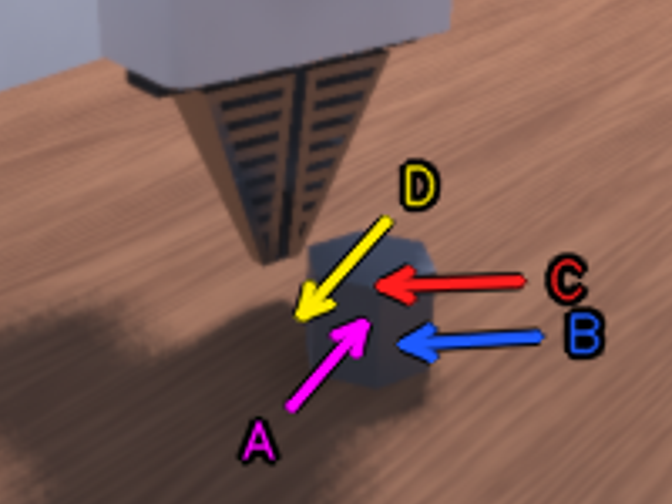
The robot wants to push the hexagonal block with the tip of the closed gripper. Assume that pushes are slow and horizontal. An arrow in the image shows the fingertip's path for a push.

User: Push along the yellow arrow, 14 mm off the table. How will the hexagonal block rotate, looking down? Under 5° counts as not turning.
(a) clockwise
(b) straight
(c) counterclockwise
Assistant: c
